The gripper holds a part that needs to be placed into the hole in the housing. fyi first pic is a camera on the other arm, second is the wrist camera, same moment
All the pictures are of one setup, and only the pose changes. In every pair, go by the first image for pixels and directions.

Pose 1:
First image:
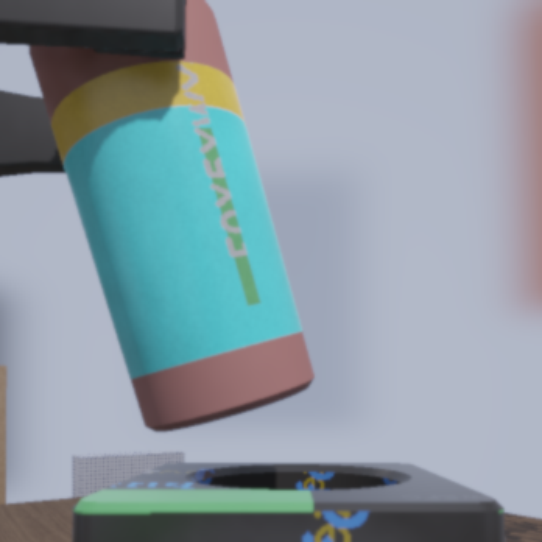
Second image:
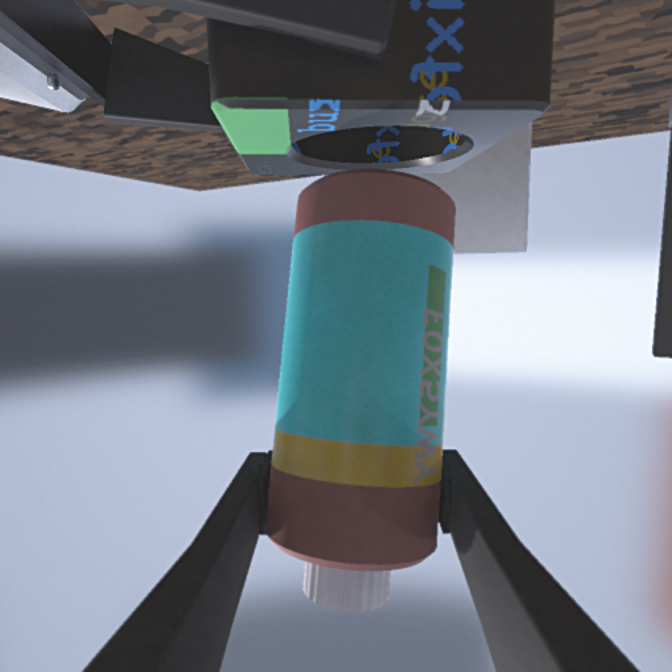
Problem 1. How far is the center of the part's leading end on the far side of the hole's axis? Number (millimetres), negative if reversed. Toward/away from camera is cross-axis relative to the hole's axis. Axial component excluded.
-2.7
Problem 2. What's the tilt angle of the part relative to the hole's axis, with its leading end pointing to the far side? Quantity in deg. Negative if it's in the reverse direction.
7
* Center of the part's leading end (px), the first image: (233, 407)
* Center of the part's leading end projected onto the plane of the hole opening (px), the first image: (232, 476)

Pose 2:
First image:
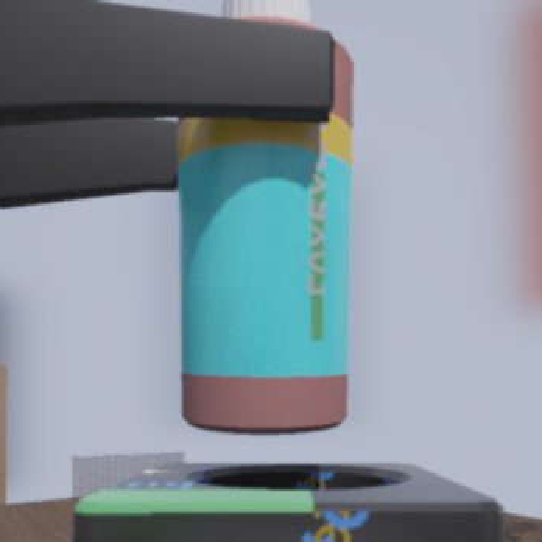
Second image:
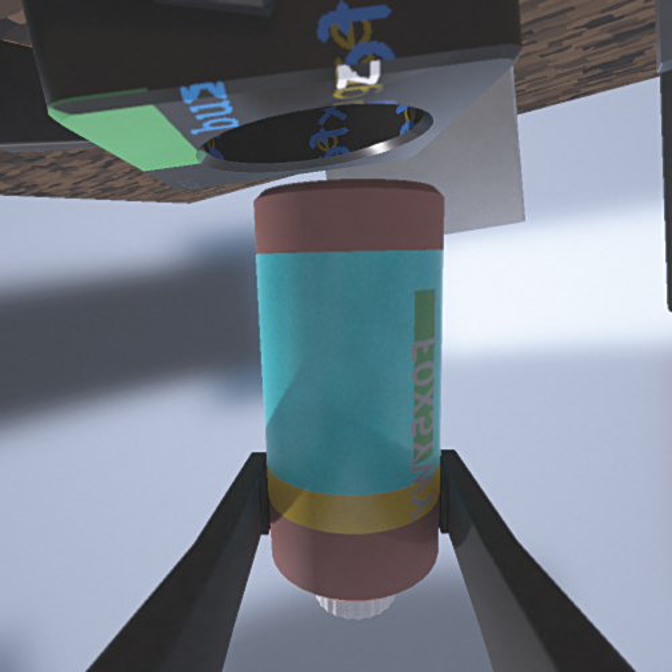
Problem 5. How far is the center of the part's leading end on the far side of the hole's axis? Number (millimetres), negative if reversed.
5.3
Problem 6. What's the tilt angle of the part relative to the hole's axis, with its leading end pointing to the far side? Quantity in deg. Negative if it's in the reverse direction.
7
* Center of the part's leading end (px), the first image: (265, 422)
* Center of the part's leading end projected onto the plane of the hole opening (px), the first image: (264, 472)

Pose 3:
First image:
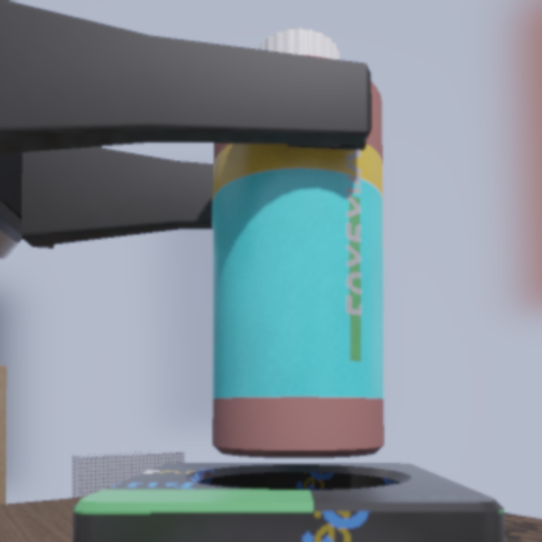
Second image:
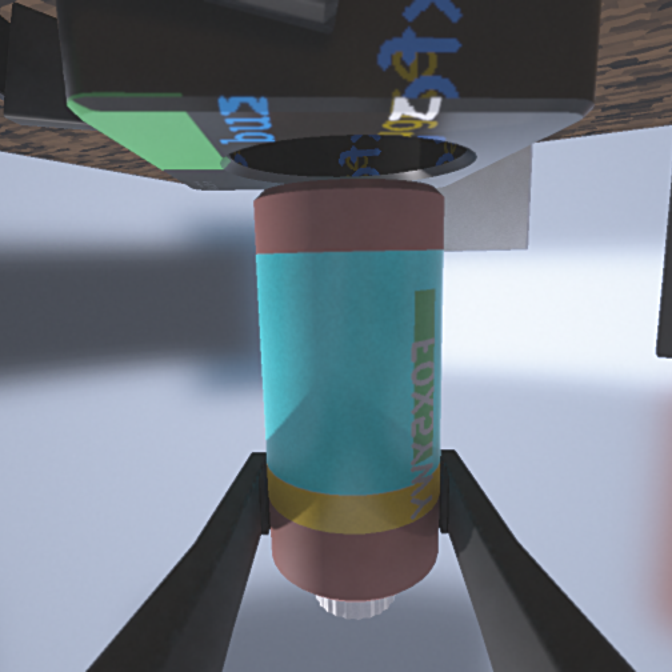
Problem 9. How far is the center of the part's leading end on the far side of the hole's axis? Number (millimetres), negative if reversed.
0.0
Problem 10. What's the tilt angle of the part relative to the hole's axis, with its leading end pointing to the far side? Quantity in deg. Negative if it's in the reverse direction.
0
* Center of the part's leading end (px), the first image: (297, 452)
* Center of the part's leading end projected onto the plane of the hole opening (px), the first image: (298, 474)

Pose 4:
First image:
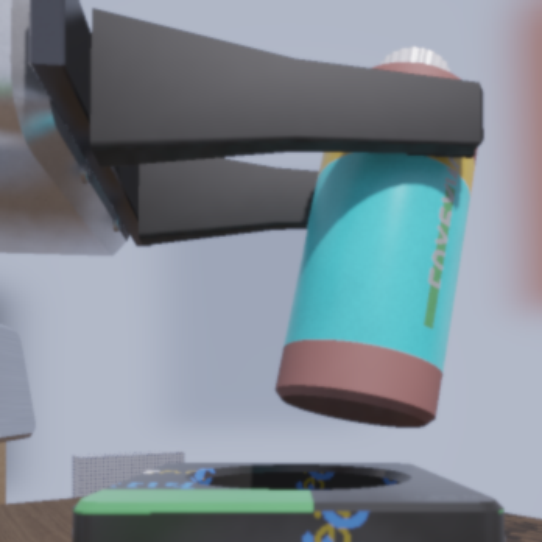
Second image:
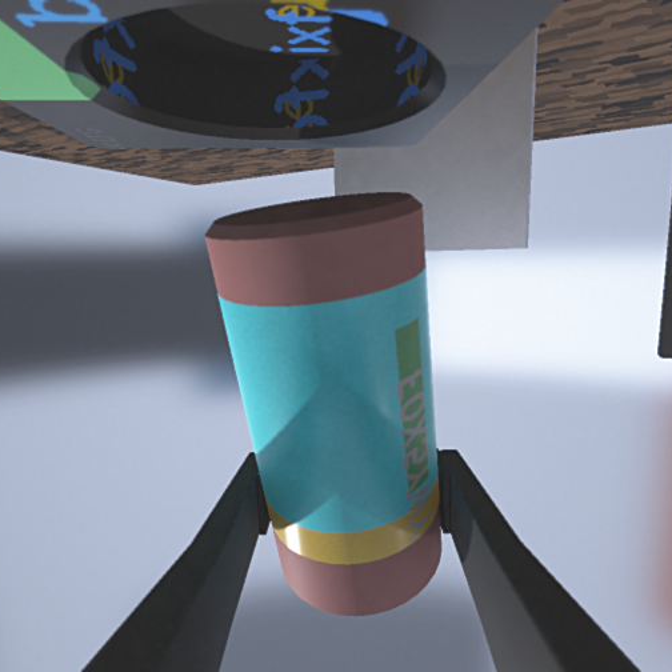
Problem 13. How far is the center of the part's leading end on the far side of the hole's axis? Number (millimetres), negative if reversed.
8.0
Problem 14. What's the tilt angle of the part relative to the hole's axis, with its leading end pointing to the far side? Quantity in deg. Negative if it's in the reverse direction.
-8
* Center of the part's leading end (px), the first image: (352, 412)
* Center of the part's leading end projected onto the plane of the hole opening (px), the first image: (352, 471)

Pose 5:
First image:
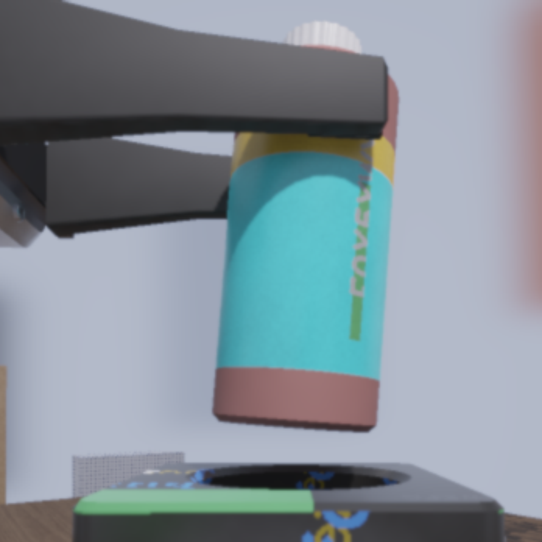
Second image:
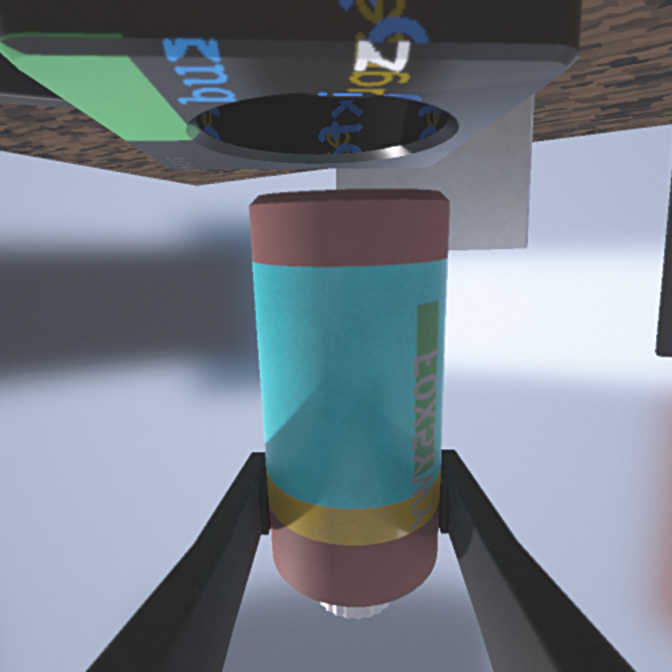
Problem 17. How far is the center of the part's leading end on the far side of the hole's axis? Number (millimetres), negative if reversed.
5.0
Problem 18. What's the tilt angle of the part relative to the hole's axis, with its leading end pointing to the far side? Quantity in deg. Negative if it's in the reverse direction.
0
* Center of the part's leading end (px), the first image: (293, 427)
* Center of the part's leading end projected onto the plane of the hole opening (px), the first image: (293, 472)

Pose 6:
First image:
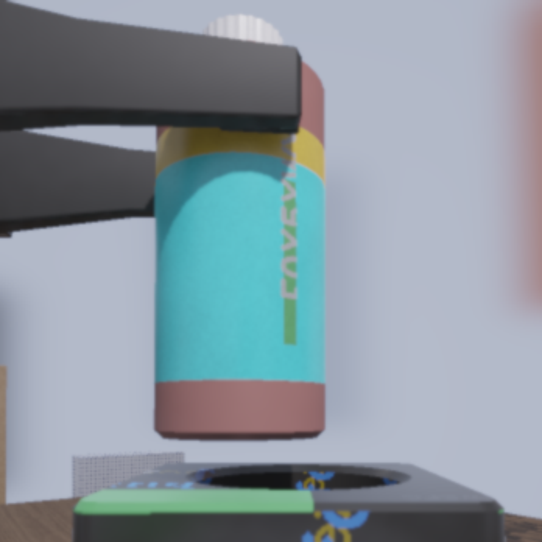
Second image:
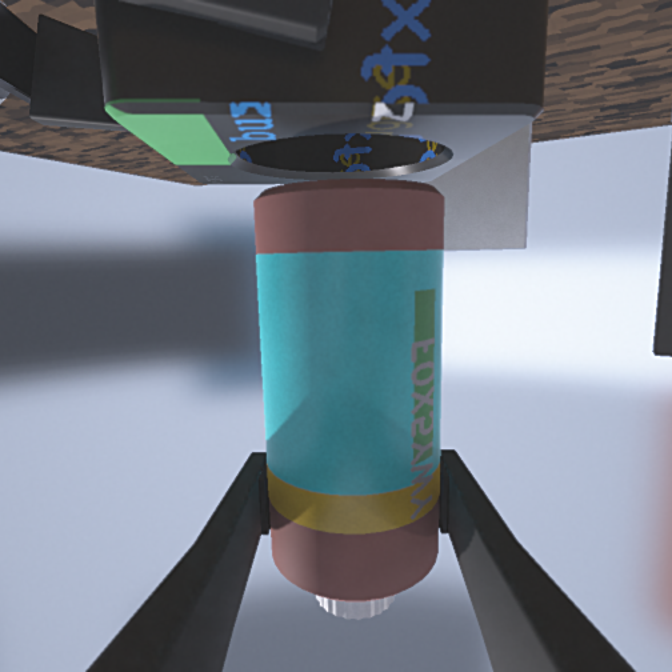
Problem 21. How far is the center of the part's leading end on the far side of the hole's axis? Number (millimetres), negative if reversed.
0.9
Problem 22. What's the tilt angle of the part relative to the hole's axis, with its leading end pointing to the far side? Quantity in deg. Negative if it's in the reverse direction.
0
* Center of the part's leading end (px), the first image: (240, 437)
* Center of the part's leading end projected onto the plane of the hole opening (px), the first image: (240, 474)
